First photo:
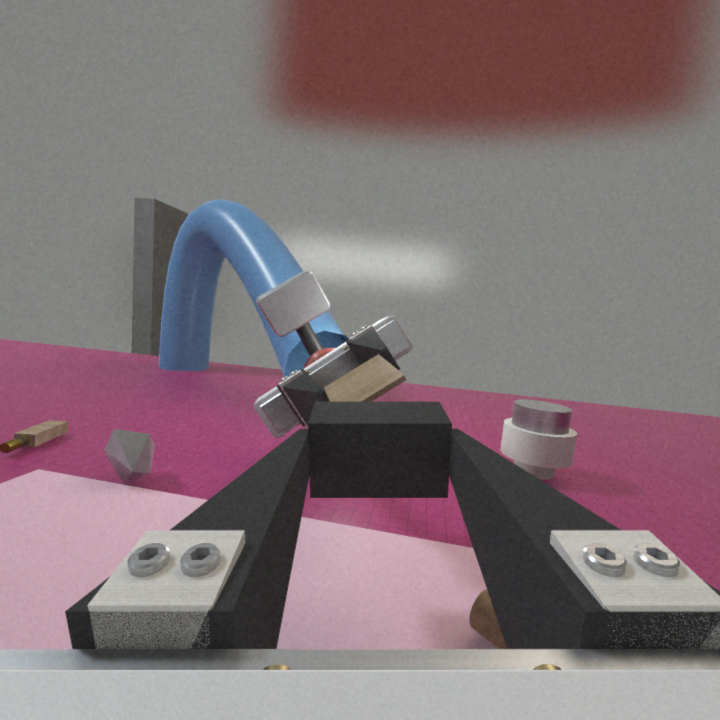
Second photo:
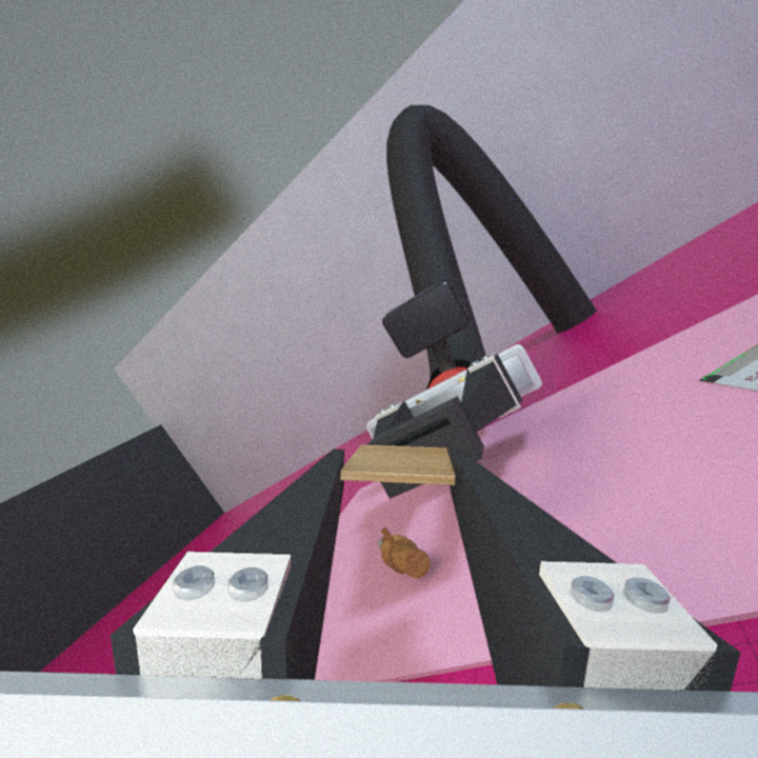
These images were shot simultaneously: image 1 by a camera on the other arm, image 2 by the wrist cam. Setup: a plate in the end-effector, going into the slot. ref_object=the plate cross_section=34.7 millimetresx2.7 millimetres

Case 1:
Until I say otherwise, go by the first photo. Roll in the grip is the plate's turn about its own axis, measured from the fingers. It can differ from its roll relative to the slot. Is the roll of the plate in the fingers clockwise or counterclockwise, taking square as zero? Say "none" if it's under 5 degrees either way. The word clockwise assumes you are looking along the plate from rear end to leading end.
none

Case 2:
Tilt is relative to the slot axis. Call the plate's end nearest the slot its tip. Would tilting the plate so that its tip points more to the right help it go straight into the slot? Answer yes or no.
no

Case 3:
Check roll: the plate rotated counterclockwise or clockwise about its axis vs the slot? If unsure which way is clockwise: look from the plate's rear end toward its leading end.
clockwise
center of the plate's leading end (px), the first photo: (372, 398)
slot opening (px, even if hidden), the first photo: (373, 415)
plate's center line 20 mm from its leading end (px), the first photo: (362, 385)
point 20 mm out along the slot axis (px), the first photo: (372, 398)
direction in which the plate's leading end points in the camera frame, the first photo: [0.21, 0.21, -0.95]
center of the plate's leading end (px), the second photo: (403, 449)
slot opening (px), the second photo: (413, 436)
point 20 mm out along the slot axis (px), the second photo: (403, 448)
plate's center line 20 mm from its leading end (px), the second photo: (400, 460)
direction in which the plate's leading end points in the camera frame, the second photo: [0.10, -0.03, 0.99]
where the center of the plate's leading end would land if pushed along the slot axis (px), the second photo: (413, 437)
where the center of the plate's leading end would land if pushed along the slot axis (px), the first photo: (373, 415)

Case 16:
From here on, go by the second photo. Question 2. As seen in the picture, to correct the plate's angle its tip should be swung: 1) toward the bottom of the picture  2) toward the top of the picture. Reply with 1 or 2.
2

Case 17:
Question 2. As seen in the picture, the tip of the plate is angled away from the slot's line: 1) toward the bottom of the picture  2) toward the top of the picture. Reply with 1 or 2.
1
